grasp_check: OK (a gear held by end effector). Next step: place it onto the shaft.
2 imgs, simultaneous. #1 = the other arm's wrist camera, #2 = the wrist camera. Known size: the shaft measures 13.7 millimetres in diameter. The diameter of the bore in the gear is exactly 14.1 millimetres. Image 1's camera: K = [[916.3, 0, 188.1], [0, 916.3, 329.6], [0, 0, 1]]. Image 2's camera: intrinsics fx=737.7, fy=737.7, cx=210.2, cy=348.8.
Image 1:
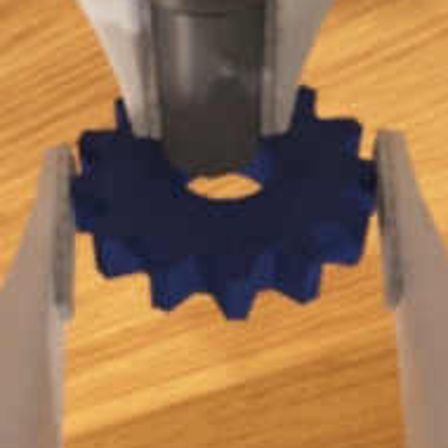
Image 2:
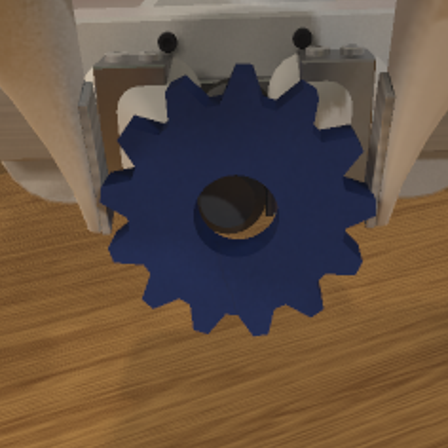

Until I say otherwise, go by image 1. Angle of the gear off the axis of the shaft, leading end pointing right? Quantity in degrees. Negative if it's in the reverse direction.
1.1
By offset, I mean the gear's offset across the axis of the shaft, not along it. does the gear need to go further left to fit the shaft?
yes
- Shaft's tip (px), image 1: (211,156)
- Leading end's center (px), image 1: (224,164)
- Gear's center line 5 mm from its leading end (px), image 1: (223,189)
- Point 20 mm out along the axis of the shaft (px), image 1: (213,251)
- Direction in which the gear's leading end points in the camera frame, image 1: [-0.02, -0.62, -0.79]
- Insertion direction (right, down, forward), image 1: [-0.04, -0.62, -0.78]
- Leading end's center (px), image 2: (237,201)
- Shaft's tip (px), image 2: (227,201)
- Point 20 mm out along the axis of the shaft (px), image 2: (223,244)
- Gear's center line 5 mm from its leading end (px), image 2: (236,210)
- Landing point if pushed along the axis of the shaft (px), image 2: (238,198)
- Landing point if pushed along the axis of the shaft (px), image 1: (224,157)
